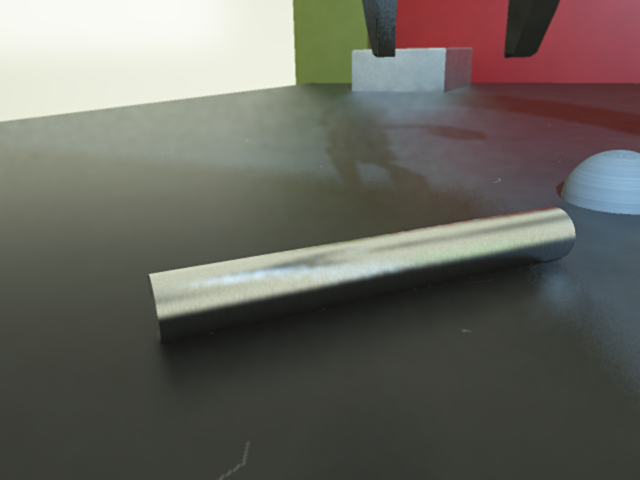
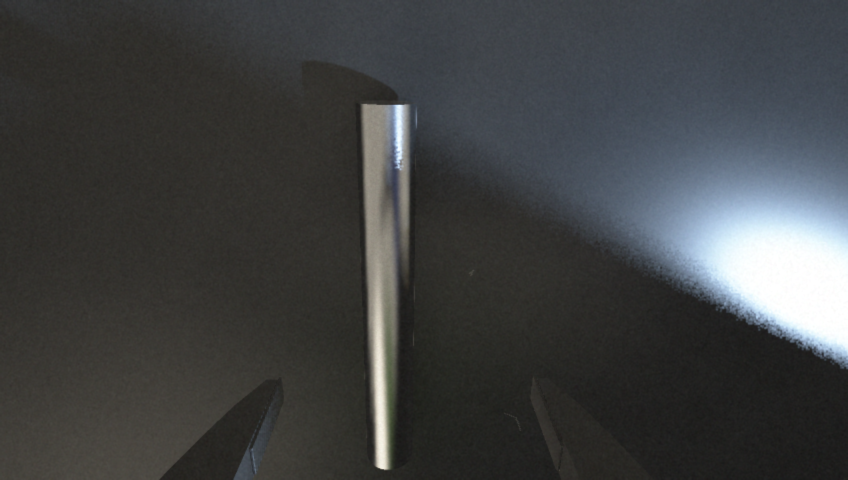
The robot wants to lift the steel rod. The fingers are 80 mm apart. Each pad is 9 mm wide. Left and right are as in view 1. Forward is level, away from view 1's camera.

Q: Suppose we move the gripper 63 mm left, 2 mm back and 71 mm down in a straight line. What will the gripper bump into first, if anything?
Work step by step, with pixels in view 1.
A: Path of the gripper's tip: (439, 57) to (281, 239)
Height above the table: 99 mm to 28 mm
Nothing is in the way.
Answer: Nothing
